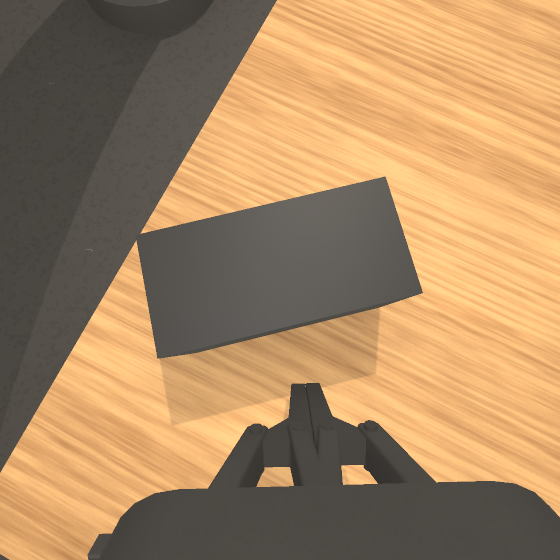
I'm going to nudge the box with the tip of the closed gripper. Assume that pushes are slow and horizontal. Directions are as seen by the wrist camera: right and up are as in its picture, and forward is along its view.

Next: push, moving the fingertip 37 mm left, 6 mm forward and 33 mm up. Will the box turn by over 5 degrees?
Yes

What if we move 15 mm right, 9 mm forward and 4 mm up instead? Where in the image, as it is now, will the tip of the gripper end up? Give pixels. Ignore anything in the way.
[334, 379]

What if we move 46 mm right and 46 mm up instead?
[405, 293]

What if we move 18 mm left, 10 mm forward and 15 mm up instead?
[267, 355]
